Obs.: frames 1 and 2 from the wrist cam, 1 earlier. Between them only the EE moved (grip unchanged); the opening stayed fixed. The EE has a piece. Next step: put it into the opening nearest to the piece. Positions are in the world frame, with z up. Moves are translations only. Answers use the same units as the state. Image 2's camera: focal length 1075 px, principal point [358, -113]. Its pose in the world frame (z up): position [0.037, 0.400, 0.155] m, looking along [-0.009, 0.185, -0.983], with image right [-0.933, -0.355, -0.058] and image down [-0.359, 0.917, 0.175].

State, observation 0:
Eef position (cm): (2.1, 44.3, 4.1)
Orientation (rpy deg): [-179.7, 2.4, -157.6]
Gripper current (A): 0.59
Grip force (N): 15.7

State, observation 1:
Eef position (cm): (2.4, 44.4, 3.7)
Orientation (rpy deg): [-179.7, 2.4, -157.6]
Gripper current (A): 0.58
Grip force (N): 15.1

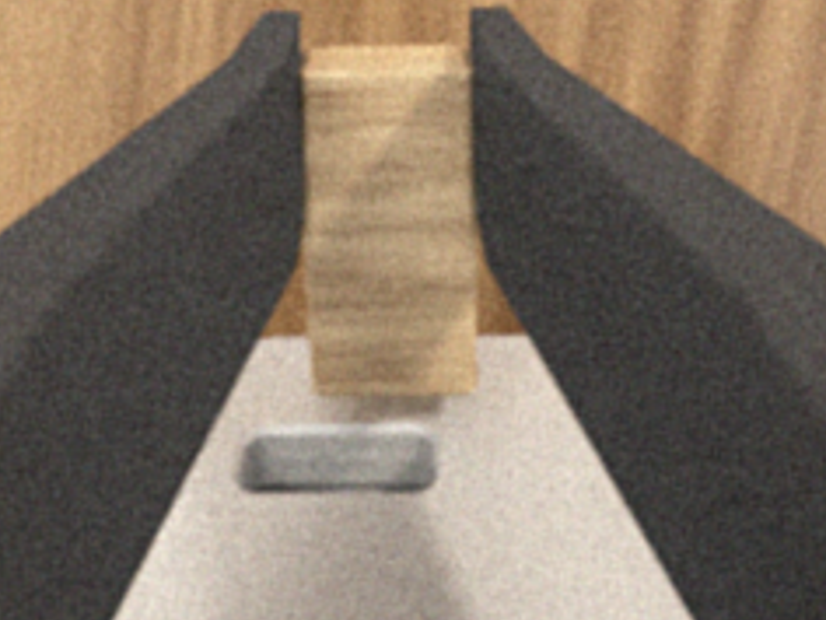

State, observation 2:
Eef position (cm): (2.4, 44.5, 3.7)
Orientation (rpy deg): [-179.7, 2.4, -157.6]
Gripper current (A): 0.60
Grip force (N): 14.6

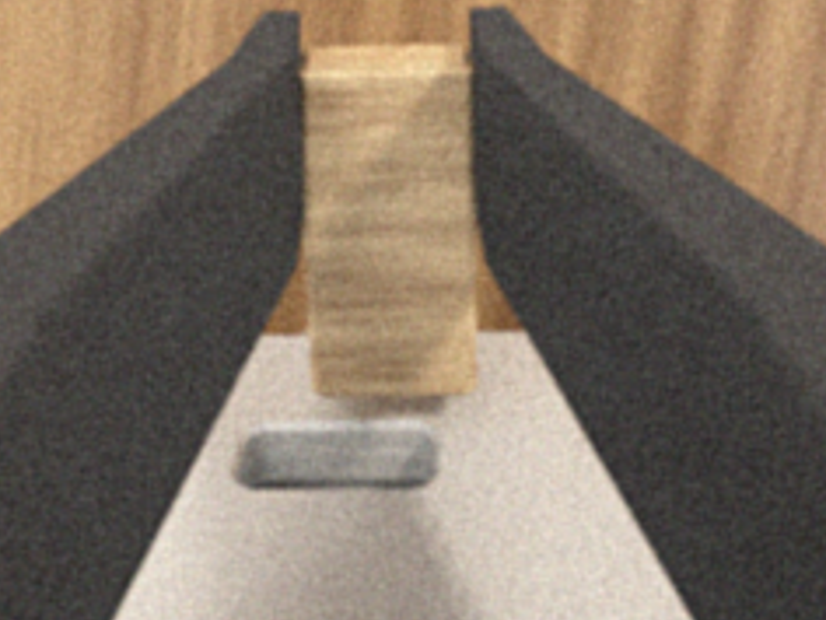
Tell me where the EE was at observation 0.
(2.1, 44.3, 4.1)
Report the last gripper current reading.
0.60 A
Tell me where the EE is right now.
(2.4, 44.5, 3.7)
